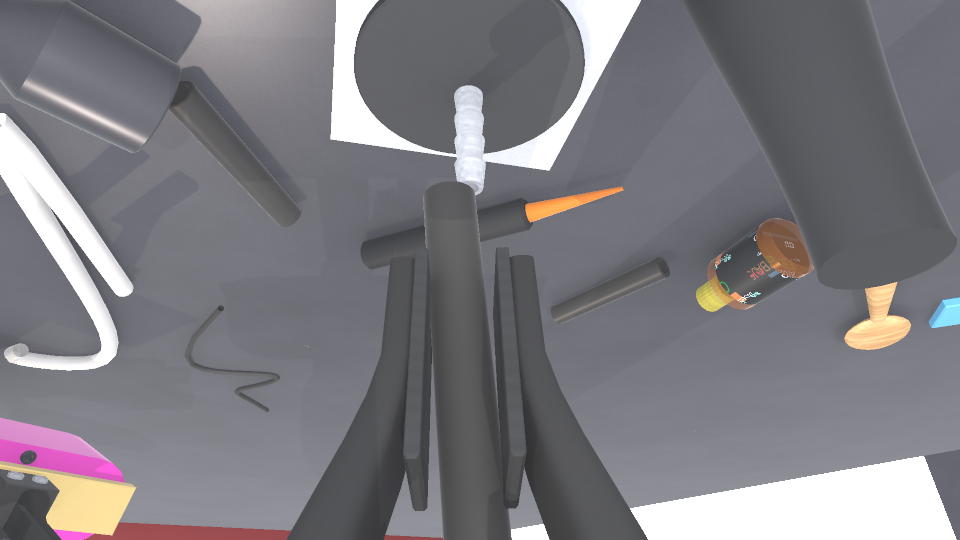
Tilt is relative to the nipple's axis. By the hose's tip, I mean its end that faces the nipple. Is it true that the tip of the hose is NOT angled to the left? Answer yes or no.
no
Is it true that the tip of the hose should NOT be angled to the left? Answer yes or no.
yes
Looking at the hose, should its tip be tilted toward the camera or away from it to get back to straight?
away
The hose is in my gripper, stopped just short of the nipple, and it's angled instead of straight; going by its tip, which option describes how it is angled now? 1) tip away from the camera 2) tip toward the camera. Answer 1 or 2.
2
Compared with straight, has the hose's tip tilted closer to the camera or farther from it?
Closer to the camera.
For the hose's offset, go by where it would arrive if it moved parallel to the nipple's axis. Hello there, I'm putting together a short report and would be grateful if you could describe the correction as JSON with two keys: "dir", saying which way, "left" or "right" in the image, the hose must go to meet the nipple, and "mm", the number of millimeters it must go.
{"dir": "right", "mm": 4}
